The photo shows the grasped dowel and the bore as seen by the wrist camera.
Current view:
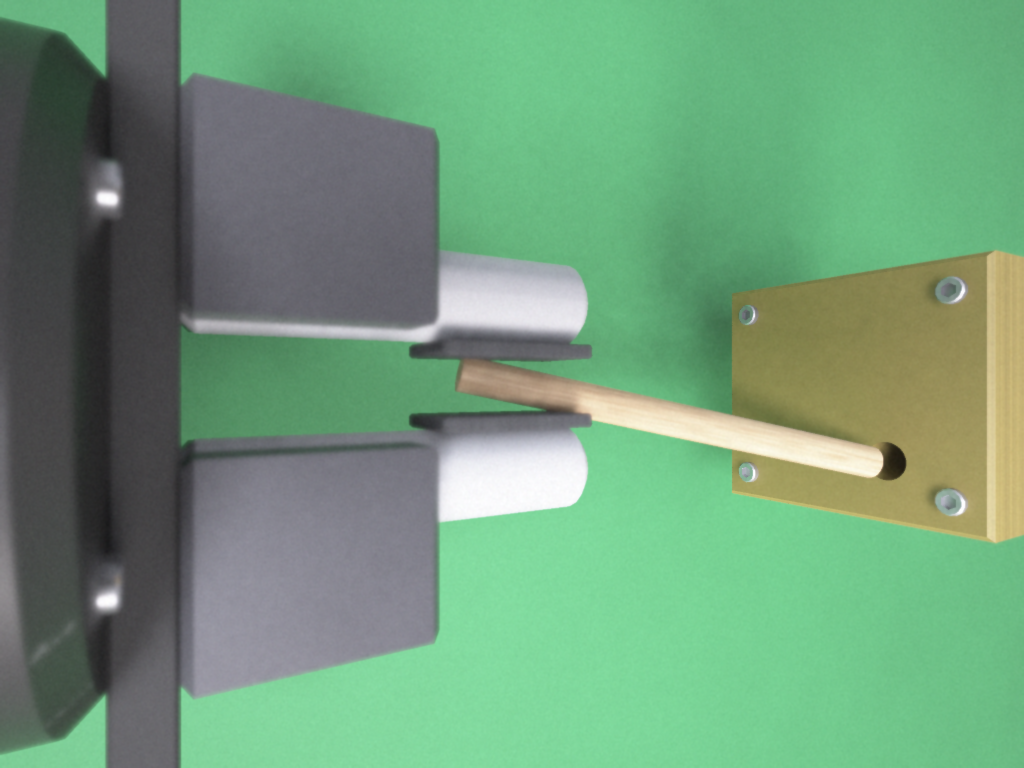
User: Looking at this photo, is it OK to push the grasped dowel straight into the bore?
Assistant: No. Swing the grasped dowel's back end 15 deg toward the bottom of the picture and 14 deg to the near side, pivoting on its tip. Shift the grasped dowel 0.8 mm to the near side. Then guide it straight in.
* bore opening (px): [885, 461]
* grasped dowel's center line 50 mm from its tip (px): [606, 404]
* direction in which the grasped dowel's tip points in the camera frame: [0.95, 0.21, 0.24]
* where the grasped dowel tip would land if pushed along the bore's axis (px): [881, 460]
